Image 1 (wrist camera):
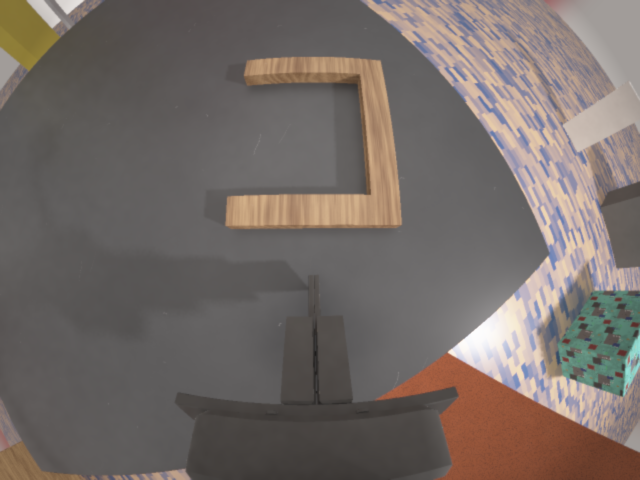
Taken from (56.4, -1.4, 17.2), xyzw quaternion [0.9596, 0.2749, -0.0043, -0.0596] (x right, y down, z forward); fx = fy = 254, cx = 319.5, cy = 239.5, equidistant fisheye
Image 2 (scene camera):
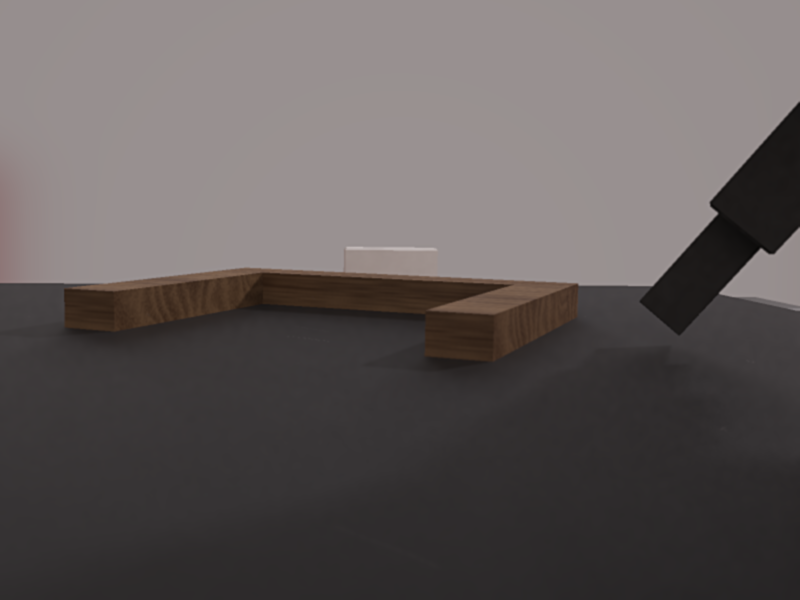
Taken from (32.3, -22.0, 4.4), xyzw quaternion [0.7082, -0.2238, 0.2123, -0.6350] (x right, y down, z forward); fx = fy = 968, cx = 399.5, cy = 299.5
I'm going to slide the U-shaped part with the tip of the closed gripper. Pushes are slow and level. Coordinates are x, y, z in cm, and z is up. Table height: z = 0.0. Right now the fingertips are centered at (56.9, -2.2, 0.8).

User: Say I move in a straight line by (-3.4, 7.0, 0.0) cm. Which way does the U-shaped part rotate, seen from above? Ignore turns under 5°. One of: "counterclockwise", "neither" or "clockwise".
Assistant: neither
